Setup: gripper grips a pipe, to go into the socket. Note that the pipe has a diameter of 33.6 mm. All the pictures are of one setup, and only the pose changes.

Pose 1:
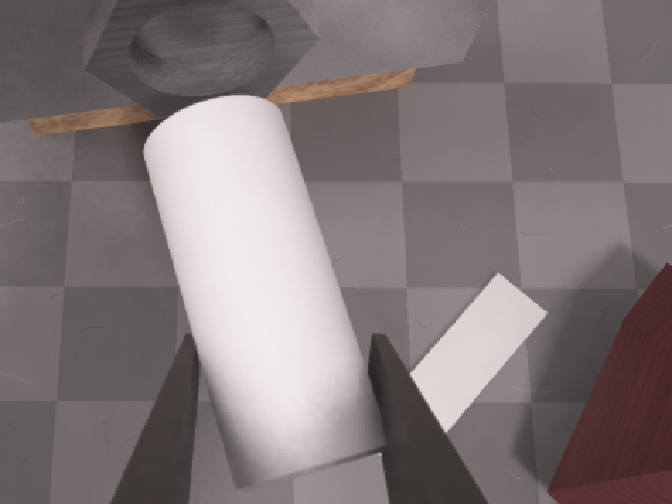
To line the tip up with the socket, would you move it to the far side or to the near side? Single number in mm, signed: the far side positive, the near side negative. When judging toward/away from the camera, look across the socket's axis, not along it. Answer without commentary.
-4.9
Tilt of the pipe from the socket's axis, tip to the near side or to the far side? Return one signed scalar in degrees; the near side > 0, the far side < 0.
0
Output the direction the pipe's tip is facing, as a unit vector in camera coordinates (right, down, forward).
[-0.28, -0.94, 0.21]

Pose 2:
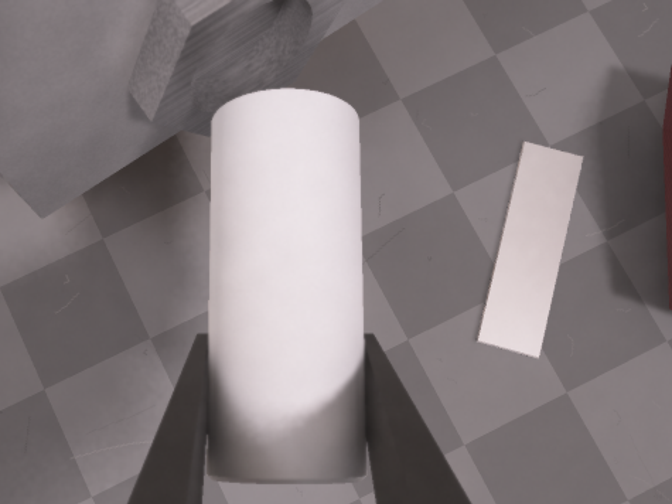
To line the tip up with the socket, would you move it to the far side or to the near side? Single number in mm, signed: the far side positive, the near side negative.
-0.7
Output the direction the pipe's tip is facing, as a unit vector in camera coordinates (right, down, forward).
[0.00, -0.99, 0.15]

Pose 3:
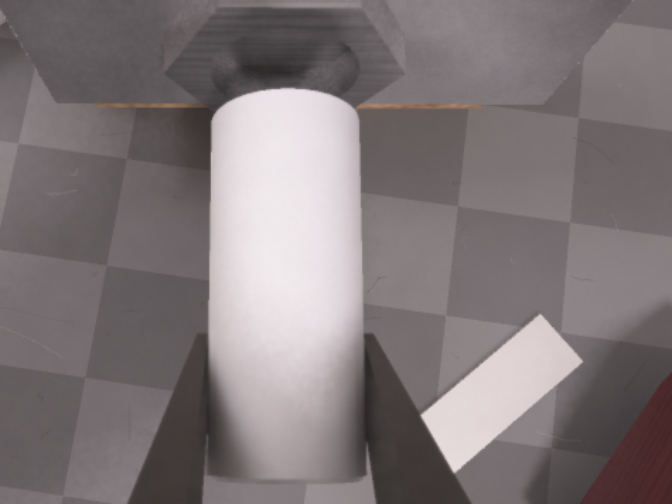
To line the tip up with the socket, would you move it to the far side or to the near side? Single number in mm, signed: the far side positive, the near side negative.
-2.4
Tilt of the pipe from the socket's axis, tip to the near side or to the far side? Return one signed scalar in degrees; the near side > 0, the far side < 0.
0
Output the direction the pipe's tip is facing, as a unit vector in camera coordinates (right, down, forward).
[0.00, -0.99, 0.15]

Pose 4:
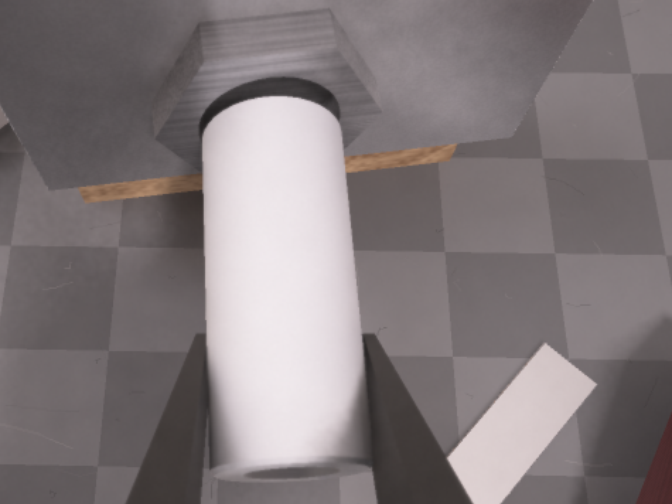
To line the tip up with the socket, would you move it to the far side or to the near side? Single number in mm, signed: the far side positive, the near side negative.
-2.5
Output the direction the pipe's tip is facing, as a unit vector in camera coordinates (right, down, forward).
[-0.04, -0.95, 0.32]

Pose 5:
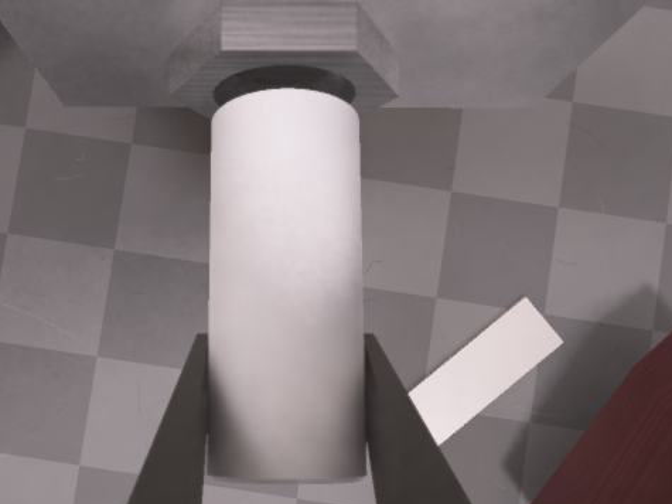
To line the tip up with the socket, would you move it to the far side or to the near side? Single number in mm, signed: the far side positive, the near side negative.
7.0
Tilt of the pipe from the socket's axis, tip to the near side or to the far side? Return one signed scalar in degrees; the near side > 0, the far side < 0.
-6
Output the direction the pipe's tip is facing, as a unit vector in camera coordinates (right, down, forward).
[0.00, -0.99, 0.15]

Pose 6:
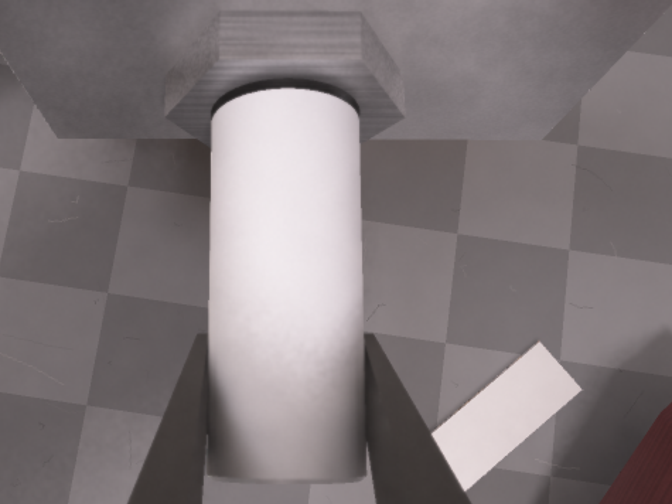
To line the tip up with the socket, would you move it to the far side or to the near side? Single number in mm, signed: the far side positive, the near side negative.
0.0
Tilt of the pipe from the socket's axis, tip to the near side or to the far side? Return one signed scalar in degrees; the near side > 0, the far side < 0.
0
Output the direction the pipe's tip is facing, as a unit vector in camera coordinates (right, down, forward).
[0.00, -0.99, 0.15]

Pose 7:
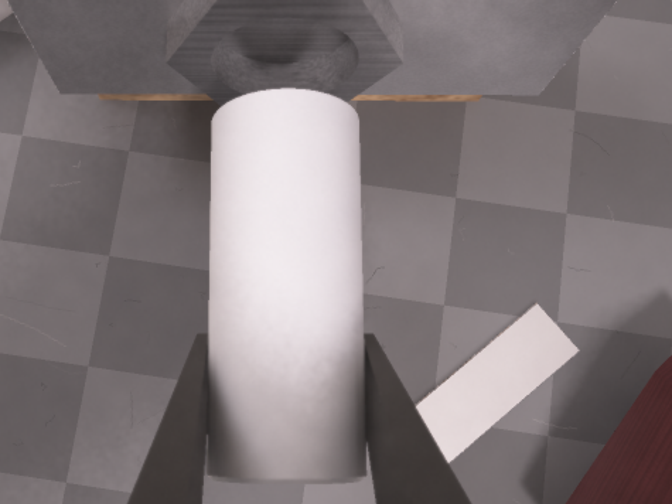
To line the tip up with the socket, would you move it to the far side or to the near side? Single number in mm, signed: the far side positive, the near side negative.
0.1
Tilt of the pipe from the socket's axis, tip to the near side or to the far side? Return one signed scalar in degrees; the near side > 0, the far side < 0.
0
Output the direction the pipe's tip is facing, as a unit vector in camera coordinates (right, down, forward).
[0.00, -0.99, 0.15]

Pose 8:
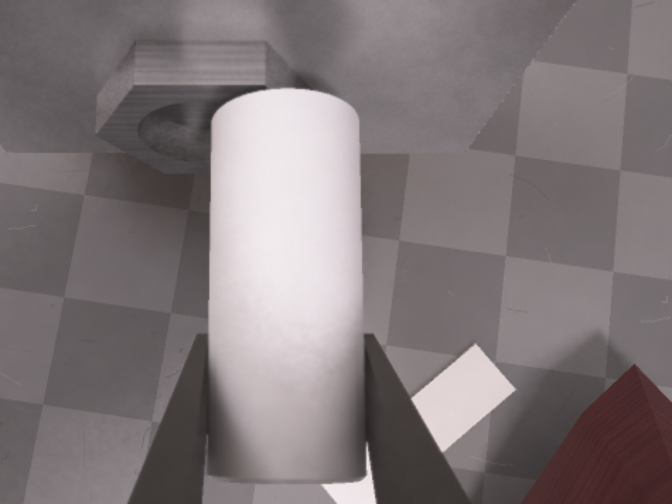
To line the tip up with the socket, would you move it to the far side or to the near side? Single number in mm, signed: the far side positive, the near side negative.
11.3
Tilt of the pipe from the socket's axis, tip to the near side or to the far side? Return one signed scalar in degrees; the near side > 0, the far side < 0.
0
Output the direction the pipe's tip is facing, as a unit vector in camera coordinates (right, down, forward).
[0.00, -0.99, 0.15]
